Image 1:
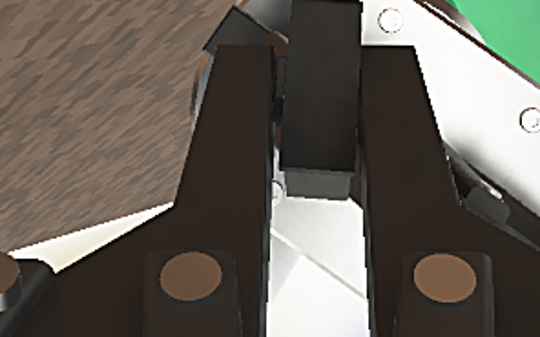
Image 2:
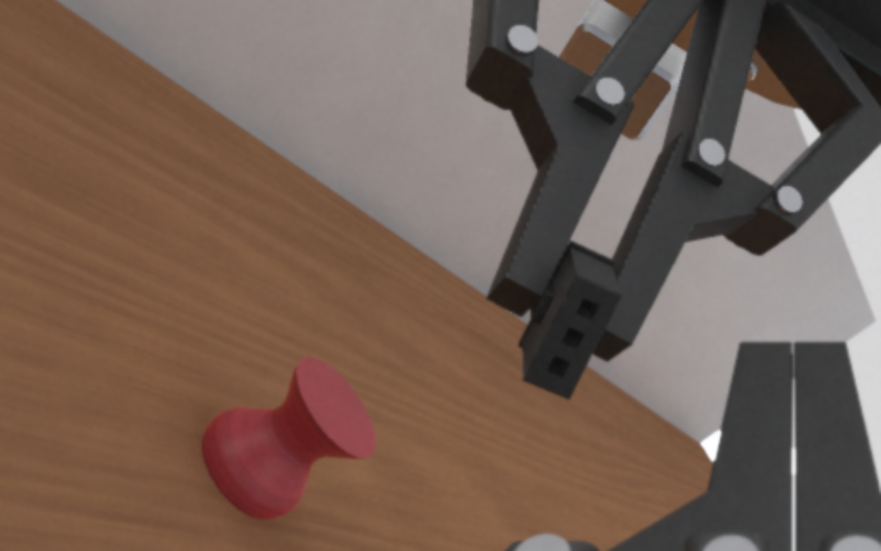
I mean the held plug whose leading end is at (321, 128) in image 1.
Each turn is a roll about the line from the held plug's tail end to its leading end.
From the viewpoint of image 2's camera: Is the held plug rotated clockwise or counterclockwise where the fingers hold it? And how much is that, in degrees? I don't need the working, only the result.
Counterclockwise, 4°
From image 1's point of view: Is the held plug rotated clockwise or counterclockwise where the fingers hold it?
Clockwise
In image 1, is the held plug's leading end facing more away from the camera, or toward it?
Away
